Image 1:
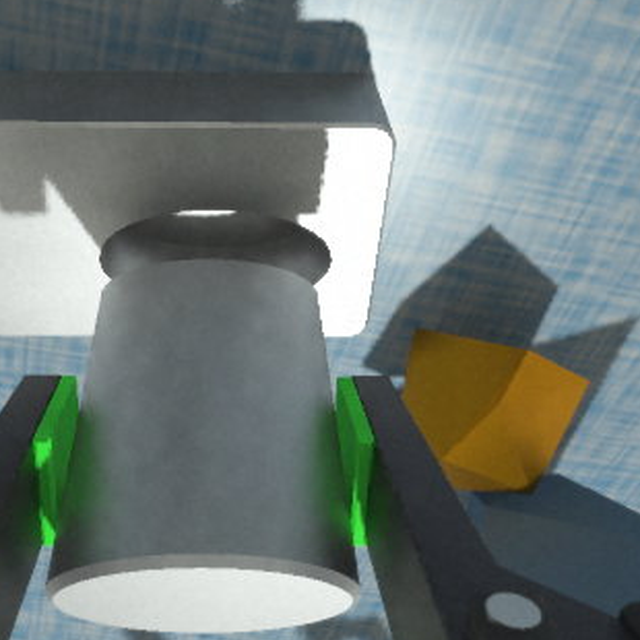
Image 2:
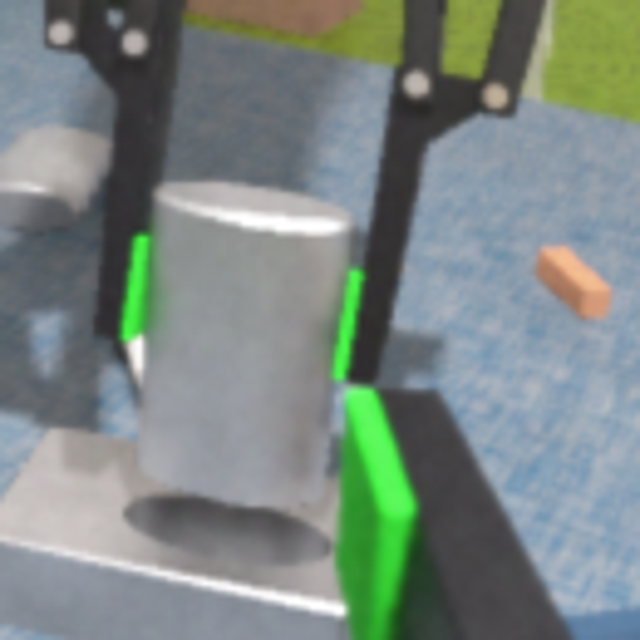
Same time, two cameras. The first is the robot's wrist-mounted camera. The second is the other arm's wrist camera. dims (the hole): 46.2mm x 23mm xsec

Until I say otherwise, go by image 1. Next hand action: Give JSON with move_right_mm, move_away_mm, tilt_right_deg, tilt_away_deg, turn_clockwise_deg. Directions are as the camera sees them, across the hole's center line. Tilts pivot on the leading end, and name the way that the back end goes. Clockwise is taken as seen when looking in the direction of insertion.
{"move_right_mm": 1.0, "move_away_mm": 0.3, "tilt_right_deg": 0, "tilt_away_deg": 0, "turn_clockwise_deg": 0}
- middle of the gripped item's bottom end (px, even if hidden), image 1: [209, 293]
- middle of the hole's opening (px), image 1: [215, 260]
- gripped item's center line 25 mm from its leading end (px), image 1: [207, 386]
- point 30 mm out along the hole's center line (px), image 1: [214, 361]
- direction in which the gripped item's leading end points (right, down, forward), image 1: [0.00, -0.66, 0.75]
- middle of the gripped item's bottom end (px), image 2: [227, 483]
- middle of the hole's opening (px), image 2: [227, 529]
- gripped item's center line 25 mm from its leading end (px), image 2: [237, 380]
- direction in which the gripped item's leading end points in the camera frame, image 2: [-0.06, 0.88, 0.47]
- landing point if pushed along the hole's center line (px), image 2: [223, 527]
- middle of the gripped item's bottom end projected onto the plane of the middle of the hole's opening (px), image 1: [210, 259]
